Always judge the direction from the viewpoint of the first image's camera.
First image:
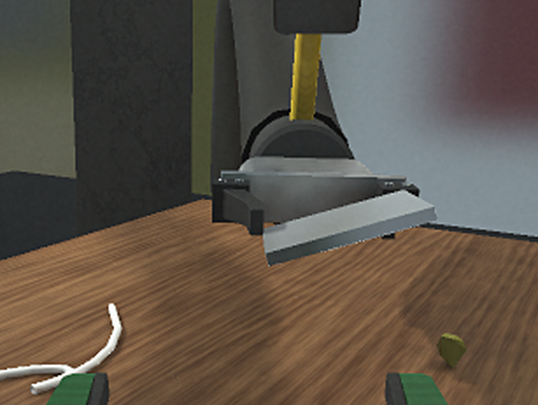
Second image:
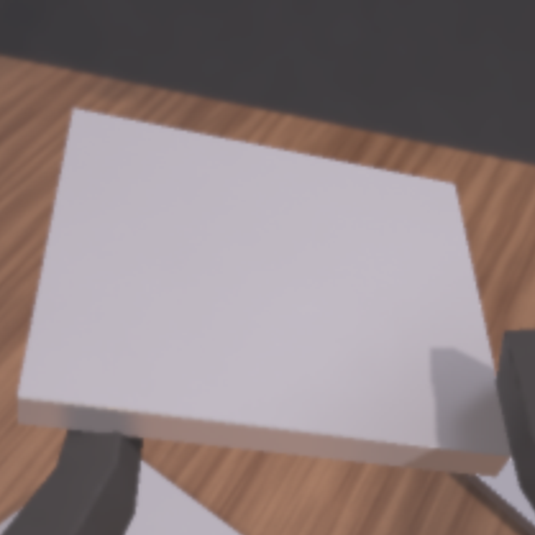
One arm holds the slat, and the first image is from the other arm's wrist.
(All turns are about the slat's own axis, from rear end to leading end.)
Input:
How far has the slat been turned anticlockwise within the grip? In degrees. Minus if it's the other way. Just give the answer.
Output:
17
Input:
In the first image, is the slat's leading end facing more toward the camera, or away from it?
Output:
toward
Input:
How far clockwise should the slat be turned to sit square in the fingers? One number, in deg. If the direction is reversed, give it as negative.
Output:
17
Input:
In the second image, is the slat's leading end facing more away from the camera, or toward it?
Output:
away
